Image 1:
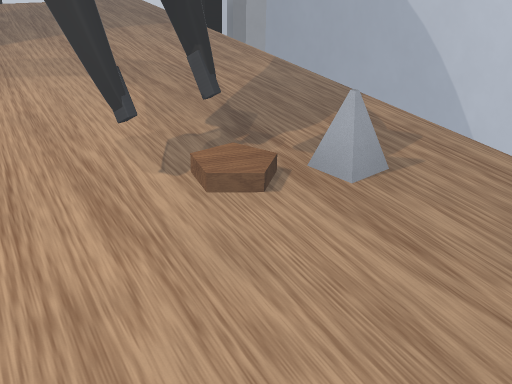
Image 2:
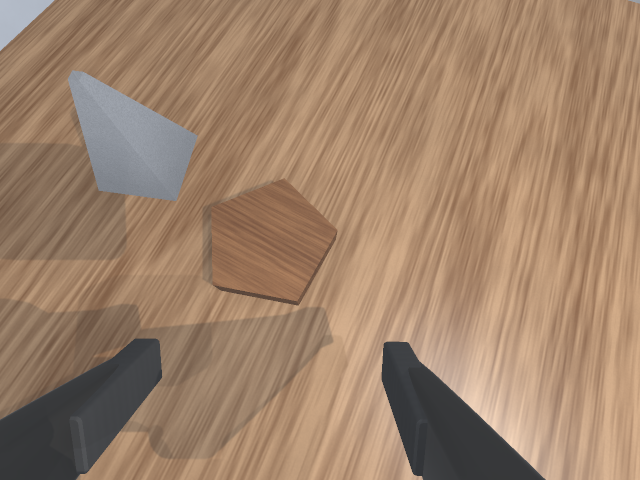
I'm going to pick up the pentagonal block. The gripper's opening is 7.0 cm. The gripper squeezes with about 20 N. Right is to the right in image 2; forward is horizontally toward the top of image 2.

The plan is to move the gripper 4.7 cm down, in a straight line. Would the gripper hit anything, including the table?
Yes
